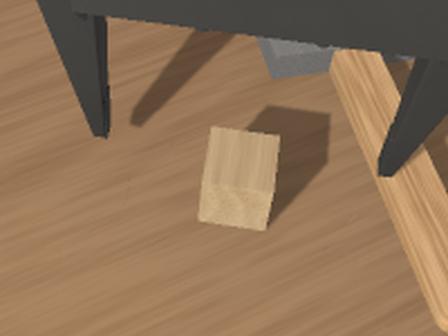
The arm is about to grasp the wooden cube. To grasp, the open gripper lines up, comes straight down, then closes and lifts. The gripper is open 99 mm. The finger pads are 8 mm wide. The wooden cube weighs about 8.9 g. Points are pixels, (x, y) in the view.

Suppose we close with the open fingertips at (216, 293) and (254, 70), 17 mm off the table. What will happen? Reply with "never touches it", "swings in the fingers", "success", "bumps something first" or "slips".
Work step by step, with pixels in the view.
Way in: clear.
The fingers overlap it by 8 mm from their tips.
Width at the pads: 24 mm
Once gripped, the pads press on it head-on.
Weight: about 8.9 g
Center of mass: (238, 179), 1 mm horizontally from the middle of where it's gripped
The pads can hold that.
Answer: success
